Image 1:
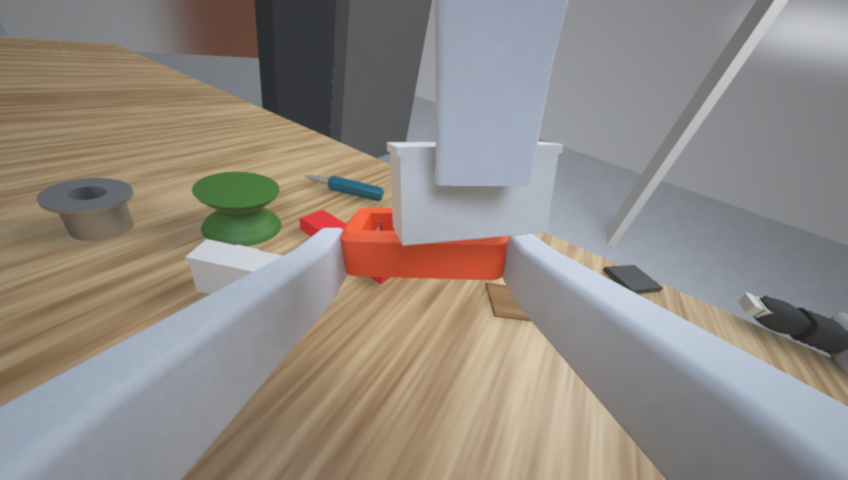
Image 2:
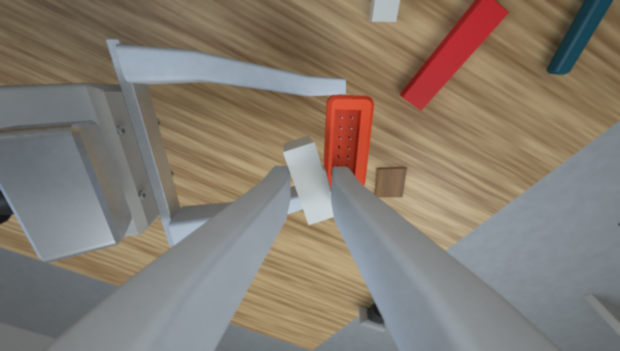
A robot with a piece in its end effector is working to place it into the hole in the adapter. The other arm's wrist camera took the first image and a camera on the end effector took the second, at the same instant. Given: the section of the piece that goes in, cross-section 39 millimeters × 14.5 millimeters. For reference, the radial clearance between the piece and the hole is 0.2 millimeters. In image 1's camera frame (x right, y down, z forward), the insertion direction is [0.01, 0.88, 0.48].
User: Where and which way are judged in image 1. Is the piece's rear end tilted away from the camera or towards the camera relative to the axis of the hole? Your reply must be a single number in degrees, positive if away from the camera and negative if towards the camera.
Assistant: 8
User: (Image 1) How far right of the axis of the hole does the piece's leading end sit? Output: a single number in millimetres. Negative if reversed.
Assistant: 14.5
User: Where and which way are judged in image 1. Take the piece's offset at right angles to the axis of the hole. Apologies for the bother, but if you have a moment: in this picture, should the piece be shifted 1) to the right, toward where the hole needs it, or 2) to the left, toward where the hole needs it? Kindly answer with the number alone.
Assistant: 2
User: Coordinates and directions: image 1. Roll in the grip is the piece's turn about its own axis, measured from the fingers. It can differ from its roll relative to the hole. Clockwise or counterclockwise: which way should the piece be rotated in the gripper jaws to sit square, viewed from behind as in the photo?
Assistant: Clockwise
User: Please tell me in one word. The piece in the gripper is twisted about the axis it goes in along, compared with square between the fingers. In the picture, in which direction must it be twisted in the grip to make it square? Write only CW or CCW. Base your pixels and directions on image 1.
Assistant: CW
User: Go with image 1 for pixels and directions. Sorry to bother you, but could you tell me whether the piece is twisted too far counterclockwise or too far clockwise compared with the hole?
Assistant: Counterclockwise
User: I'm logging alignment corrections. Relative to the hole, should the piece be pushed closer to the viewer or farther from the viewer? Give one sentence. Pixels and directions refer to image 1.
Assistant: It should be pushed farther from the viewer.
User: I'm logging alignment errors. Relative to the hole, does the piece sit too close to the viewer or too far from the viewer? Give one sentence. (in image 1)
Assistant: It sits too close to the viewer.
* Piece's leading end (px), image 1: (467, 230)
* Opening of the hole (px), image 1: (420, 222)
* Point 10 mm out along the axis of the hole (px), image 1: (420, 195)
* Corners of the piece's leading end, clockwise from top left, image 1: (392, 227), (518, 217), (546, 232), (402, 246)
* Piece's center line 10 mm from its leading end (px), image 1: (469, 193)
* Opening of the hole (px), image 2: (345, 144)
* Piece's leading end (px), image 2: (306, 171)
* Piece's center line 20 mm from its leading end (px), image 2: (310, 184)
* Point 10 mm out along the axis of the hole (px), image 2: (348, 148)
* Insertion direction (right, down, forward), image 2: [0.01, -0.33, 0.94]
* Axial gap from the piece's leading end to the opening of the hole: 8.5 mm
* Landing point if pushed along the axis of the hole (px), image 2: (306, 166)
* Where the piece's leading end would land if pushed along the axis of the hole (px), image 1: (466, 256)
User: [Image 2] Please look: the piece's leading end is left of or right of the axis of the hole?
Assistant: Left
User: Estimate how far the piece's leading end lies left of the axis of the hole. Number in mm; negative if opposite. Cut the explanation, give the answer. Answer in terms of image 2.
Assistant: 22.9
